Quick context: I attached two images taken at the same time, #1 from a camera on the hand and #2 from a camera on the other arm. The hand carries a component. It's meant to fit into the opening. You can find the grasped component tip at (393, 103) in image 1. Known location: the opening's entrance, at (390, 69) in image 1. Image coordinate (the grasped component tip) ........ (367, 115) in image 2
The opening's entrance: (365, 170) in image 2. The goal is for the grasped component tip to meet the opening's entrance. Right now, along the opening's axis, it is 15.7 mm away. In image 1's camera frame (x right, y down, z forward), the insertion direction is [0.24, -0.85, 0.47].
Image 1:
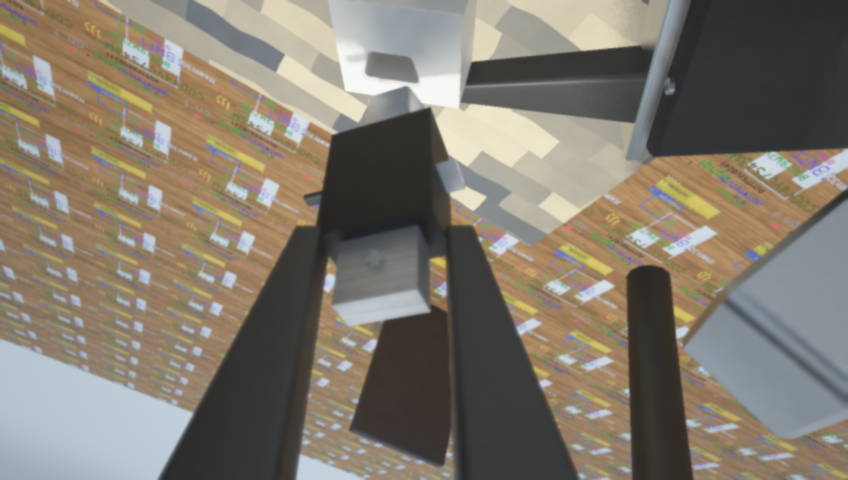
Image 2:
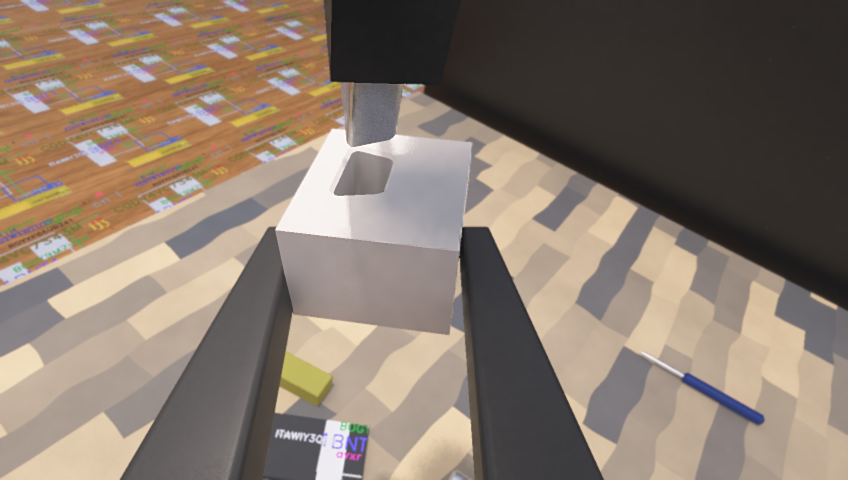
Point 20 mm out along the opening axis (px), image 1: (371, 116)
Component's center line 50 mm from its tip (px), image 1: (385, 236)
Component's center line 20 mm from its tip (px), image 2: (377, 12)
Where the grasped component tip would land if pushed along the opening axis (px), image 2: (370, 186)
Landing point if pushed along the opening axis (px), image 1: (407, 65)
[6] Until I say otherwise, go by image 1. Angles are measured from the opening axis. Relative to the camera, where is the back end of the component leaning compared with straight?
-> Toward the camera
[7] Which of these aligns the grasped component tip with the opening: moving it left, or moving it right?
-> Left
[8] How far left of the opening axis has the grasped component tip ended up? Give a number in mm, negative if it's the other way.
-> -4.3
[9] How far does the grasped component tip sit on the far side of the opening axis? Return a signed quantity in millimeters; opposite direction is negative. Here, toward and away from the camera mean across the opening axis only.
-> -4.0
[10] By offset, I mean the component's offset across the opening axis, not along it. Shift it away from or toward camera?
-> Away
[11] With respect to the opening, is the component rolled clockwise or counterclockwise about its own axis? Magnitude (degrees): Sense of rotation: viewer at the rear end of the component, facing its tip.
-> Counterclockwise, 18°
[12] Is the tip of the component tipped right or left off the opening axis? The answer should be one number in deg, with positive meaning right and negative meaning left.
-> -10
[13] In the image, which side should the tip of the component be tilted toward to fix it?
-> Right
